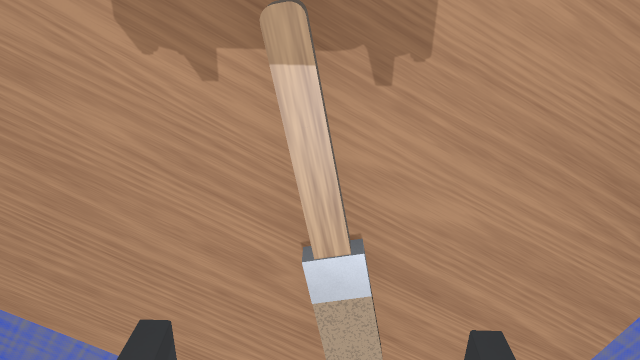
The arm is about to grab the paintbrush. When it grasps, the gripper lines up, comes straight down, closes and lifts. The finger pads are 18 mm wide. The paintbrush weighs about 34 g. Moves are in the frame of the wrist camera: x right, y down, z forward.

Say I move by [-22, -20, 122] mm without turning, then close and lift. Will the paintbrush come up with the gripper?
No

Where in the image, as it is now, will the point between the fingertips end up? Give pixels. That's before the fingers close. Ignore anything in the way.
[271, 217]

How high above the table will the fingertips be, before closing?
9 mm

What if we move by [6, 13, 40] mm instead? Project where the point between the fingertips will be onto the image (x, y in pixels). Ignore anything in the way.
[338, 350]

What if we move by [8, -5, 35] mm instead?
[348, 294]

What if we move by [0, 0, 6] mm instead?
[319, 346]

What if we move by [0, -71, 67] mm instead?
[319, 88]

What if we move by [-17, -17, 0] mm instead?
[242, 278]
